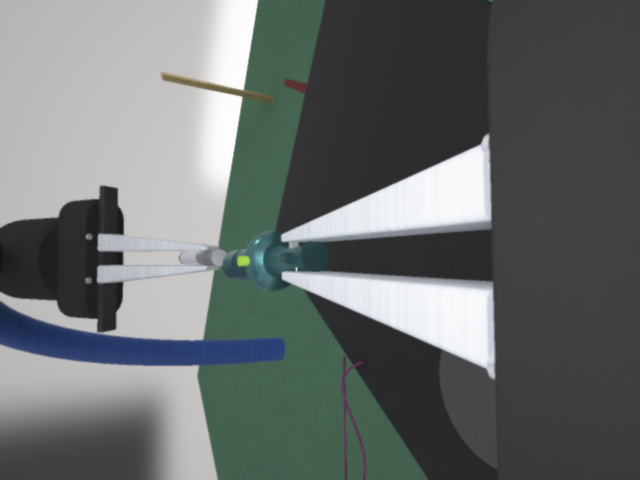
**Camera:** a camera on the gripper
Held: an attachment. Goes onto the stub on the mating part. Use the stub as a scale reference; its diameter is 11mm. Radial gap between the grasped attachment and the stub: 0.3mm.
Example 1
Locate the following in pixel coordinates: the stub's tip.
(219, 257)
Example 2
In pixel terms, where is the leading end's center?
(236, 265)
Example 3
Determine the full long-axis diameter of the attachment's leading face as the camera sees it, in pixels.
29 px
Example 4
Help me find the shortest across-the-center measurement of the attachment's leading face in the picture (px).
28 px
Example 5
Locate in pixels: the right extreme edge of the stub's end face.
(227, 257)
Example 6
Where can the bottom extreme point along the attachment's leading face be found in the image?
(236, 279)
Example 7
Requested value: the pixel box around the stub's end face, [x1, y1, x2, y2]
[211, 249, 227, 265]
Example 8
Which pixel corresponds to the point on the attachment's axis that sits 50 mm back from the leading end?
(271, 261)
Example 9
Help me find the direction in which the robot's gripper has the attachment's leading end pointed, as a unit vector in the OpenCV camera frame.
[-0.52, 0.09, 0.85]
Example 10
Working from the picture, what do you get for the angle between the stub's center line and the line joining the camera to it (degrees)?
13°
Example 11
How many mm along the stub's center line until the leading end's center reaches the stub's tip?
Unclear when looking along the axis: roughly 10 to 39 mm. A side view would settle it.
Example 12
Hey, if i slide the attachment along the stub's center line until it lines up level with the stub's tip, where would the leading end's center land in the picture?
(221, 264)
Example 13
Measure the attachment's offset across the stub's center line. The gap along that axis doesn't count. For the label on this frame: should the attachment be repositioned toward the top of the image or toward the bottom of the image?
Top
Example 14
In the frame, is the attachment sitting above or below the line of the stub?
Below
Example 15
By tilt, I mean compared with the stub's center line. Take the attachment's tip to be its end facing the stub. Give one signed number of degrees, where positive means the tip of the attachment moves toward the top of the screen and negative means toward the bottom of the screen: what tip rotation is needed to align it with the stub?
3
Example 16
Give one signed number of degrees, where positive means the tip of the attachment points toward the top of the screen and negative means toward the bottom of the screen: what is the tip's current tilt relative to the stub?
-3
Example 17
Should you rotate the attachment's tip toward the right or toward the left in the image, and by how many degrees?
Toward the right, 4°
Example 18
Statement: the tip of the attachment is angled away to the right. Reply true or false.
false
